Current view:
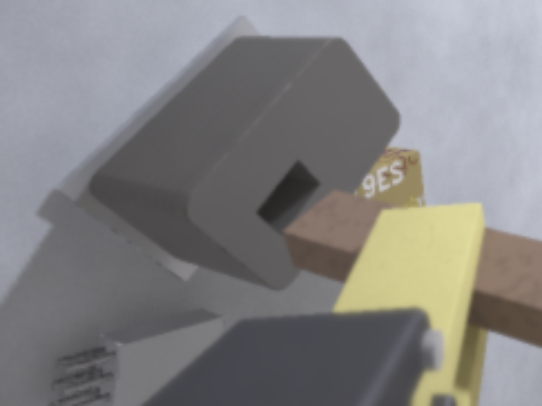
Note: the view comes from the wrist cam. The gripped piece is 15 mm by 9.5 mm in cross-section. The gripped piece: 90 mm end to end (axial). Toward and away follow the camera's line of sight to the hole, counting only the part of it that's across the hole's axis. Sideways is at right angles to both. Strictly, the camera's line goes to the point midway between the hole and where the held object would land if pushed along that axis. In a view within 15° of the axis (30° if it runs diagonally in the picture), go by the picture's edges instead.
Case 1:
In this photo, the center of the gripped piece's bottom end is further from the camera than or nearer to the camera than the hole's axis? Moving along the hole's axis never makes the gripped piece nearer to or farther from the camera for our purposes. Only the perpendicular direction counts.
Nearer
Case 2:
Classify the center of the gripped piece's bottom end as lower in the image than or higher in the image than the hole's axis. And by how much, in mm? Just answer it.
Lower, 5.3 mm
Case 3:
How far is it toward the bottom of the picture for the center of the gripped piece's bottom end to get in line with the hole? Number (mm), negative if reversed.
-5.3
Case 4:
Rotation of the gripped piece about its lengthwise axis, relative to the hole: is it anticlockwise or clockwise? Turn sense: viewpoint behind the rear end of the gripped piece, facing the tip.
Clockwise
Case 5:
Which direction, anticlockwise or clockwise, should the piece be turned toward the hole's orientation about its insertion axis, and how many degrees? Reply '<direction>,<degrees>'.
anticlockwise,21
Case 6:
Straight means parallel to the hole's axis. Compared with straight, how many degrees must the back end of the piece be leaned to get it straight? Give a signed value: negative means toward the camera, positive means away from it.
-6°
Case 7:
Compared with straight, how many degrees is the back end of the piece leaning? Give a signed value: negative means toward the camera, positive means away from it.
+6°
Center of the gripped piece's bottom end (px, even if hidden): [311, 226]
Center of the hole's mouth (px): [289, 197]
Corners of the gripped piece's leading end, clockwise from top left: [283, 231], [329, 194], [337, 221], [293, 259]
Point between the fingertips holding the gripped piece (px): [439, 247]
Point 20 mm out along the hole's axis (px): [343, 208]
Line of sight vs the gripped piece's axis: 47 degrees
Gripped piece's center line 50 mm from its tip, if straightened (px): [493, 268]
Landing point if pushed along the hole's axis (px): [248, 211]
